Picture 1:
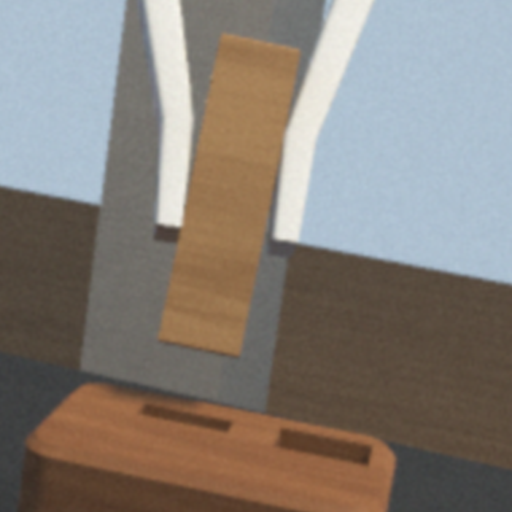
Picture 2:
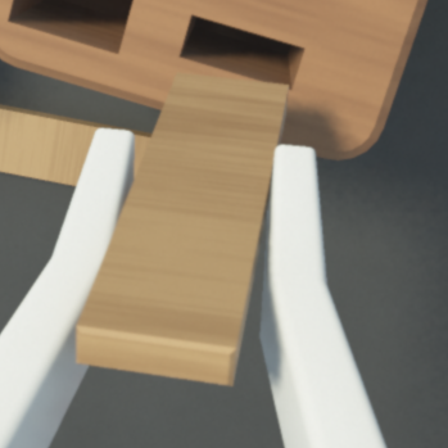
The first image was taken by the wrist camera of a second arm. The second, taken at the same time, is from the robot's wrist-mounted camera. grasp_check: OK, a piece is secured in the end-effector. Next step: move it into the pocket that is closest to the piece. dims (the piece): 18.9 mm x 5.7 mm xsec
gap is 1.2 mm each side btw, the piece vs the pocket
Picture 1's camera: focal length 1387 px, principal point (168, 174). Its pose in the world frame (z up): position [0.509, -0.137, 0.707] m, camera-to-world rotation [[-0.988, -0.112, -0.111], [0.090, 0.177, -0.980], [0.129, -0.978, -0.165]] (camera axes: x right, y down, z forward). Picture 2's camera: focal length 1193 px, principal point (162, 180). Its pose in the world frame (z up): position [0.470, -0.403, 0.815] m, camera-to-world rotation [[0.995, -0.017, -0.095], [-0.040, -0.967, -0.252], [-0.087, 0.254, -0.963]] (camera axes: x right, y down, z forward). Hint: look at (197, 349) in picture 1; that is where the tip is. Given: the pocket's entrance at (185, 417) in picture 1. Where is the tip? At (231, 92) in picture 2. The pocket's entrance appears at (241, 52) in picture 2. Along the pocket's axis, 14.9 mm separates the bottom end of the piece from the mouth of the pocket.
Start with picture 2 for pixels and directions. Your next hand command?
Swing the piece's back end 5° right and 15° up in the image, pivoting on its tip. Twist it 12° clockwise, as seen from its back end. Shift the piece 1.3 mm right and 4.5 mm up in the image. Then push it straight in.
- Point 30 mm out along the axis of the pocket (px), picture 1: (202, 290)
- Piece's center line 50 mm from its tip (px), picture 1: (241, 137)
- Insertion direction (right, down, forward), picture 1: [-0.13, 0.98, 0.17]
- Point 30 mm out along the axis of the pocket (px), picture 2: (237, 81)
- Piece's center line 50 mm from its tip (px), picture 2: (184, 253)
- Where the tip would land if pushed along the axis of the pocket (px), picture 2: (234, 77)
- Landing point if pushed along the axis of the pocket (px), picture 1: (189, 411)
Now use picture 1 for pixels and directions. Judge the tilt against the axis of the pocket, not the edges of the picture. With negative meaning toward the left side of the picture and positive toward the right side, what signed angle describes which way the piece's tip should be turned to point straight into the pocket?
+4°
